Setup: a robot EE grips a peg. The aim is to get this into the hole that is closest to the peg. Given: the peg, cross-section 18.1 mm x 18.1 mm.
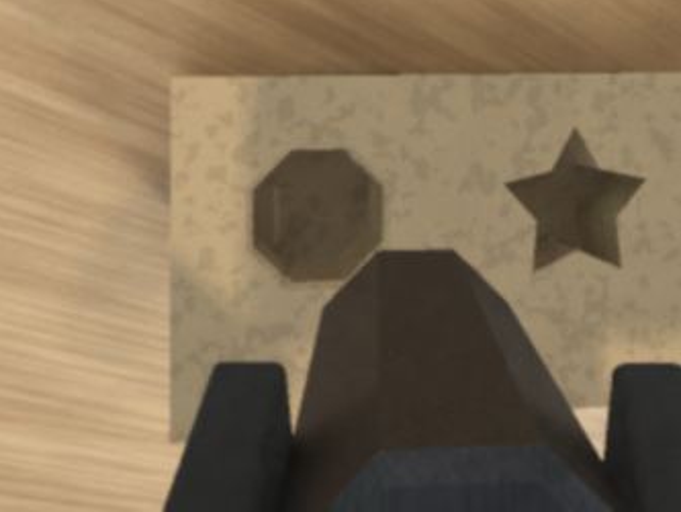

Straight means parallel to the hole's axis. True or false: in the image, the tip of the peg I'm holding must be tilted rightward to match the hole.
False
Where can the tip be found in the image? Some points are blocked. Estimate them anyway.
(415, 340)
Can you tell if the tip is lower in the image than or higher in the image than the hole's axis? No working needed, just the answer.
Lower
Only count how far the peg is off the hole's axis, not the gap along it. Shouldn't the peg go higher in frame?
Yes
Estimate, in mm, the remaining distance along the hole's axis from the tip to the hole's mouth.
Hard to tell when looking along the axis: roughly 54 to 72 mm. A side view would help.
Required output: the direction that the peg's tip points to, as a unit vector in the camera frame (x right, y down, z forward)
[-0.08, 0.06, 1.00]
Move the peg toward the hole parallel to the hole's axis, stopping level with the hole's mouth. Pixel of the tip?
(341, 240)
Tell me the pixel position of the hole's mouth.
(319, 215)
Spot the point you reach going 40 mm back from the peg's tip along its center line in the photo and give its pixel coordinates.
(441, 508)
